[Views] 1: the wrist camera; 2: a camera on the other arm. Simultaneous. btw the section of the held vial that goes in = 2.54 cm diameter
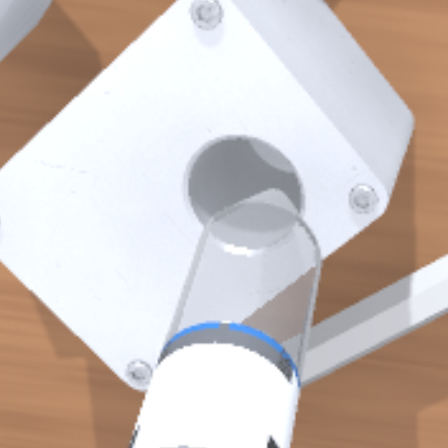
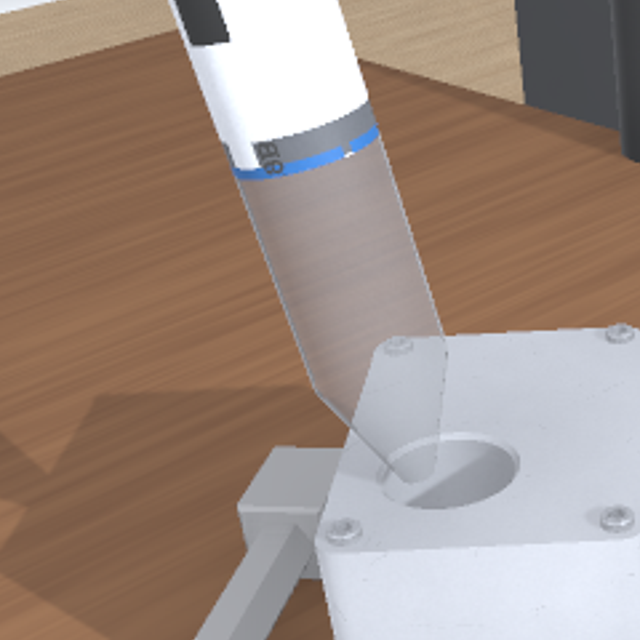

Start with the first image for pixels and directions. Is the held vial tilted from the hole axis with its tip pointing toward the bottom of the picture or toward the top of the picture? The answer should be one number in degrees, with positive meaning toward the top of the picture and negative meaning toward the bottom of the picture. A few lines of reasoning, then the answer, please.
Tip at [274, 201]
50 mm back along its center line: [240, 333]
If it were straight, that would be at [219, 293]
The difference has a component of 41.7 px toward the bottom of the picture
At about 4.9 px/mm, that's 41.7 / 4.9 = 8.5 mm
Its tail end leans asin(8.5 / 50) = 10° that way, so its tip points toward the top of the picture
=> +10
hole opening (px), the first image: [243, 196]
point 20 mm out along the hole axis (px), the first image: [222, 228]
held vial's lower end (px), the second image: [418, 474]
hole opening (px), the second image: [448, 469]
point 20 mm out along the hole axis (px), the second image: [435, 378]
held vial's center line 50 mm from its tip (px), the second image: [333, 229]
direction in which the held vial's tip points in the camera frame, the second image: [0.22, 0.85, 0.47]
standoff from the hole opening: 2.8 mm
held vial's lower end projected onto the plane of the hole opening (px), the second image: [420, 487]
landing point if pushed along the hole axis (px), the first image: [277, 197]
